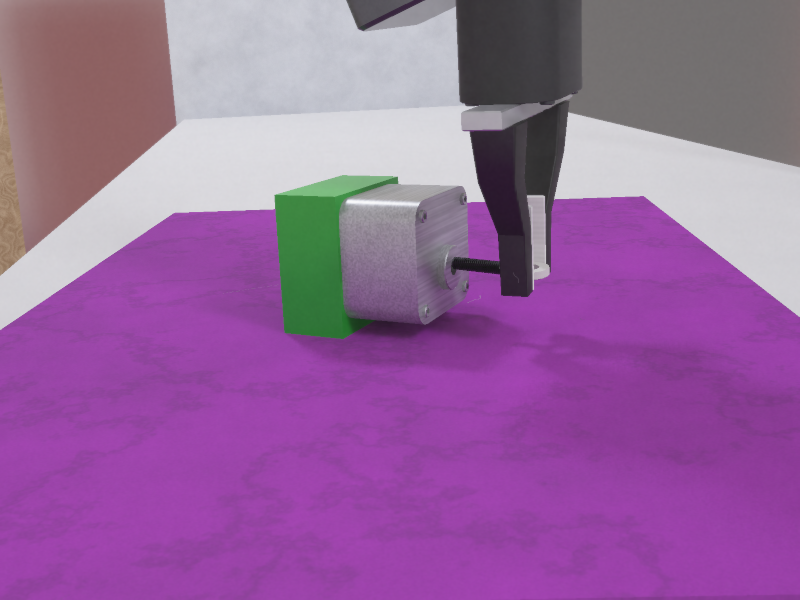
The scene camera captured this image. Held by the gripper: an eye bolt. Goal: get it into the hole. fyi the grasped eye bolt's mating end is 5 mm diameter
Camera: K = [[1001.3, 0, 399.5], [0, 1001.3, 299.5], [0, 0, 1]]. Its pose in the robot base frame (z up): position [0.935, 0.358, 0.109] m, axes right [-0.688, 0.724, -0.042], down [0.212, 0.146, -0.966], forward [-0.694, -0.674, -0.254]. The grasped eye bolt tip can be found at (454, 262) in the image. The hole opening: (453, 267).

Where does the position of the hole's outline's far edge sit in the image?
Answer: (456, 267)
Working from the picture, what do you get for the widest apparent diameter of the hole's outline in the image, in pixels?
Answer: 15
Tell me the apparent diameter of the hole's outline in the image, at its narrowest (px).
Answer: 6
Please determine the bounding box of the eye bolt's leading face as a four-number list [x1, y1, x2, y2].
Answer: [451, 256, 458, 269]
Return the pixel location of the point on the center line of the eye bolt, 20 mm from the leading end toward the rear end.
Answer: (501, 268)
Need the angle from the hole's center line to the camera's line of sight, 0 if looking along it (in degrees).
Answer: 68
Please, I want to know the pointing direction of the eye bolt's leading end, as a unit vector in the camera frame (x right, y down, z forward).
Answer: [-0.83, -0.12, 0.55]
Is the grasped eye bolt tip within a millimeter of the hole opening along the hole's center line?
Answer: yes
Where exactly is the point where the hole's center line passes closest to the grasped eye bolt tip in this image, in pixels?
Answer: (455, 267)
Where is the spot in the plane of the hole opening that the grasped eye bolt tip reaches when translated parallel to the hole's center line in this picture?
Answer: (453, 262)
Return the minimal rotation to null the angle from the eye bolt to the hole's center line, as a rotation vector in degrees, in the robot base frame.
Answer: [0, 0, 9]
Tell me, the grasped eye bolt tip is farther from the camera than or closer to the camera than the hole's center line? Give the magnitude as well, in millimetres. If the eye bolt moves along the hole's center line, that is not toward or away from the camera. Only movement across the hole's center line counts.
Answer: 1 mm closer
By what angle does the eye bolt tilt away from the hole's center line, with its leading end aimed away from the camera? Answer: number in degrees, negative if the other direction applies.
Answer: 9
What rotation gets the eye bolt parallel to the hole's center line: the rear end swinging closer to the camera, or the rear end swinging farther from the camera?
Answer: farther
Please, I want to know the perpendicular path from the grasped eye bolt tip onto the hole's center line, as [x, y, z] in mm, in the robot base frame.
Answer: [-0.2, -0.1, -1.9]
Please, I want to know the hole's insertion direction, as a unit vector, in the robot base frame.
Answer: [0.31, -0.95, 0.00]
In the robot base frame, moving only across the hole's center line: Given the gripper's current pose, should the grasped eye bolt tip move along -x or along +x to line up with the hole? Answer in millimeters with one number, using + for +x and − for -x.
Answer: 0
